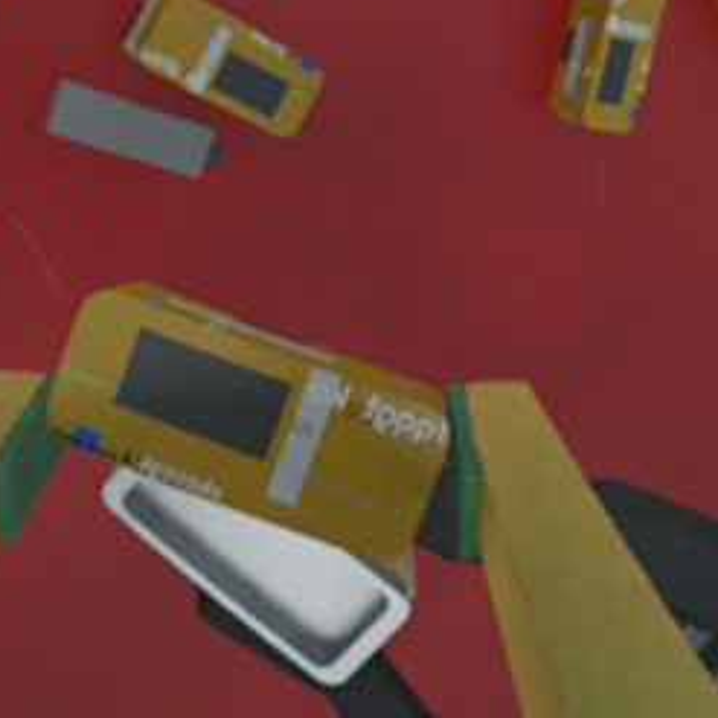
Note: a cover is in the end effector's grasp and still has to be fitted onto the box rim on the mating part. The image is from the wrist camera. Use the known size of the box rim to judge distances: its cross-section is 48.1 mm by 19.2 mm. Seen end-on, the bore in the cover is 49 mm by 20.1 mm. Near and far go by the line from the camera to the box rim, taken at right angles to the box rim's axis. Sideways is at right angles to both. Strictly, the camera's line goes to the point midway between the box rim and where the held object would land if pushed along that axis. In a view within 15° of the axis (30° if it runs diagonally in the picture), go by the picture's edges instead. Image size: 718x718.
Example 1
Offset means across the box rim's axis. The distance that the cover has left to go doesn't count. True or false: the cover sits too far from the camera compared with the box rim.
False
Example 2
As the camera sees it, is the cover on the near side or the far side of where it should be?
the near side
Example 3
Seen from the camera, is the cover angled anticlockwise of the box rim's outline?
Yes
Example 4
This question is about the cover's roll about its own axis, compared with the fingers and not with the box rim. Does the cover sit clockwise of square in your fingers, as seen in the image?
Yes
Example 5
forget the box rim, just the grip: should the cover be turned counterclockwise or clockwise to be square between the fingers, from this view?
counterclockwise
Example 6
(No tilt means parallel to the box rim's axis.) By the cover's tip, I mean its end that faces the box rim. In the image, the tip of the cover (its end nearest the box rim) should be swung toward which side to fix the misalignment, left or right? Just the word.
left
